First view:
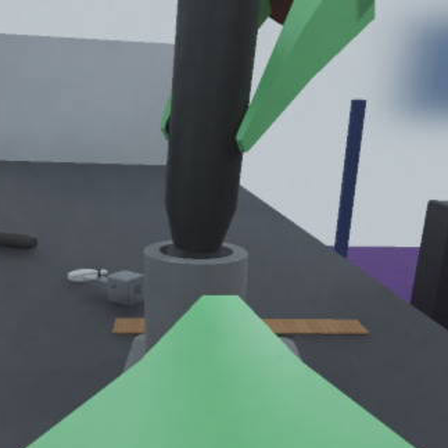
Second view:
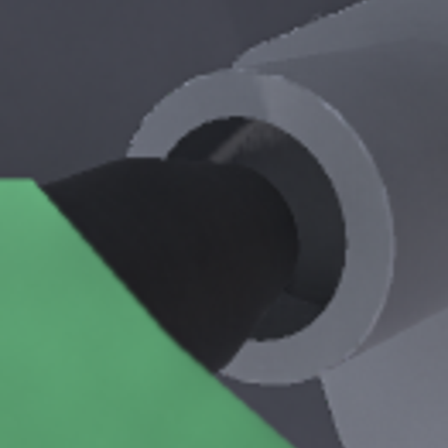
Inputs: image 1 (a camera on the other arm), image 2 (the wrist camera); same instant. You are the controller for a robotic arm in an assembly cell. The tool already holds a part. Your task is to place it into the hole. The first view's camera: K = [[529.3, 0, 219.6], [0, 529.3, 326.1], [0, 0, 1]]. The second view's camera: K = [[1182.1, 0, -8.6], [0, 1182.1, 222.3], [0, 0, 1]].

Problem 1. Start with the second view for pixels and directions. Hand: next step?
Swing the part's back end 3.8° up in the image and 2.8° closer to the camera, pivoting on its leading end. Then slide it straight in.
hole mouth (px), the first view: (196, 250)
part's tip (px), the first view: (196, 246)
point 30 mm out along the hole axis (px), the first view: (198, 176)
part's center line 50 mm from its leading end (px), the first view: (208, 118)
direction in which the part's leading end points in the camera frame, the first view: [-0.11, 0.91, 0.40]
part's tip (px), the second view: (234, 233)
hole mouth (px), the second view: (241, 230)
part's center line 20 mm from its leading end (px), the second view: (141, 276)
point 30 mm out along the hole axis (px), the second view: (99, 278)
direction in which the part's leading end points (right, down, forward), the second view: [0.71, -0.26, 0.65]
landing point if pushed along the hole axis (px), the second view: (241, 231)
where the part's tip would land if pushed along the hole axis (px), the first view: (196, 250)
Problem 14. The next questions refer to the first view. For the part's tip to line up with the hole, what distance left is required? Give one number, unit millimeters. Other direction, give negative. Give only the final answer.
0.1
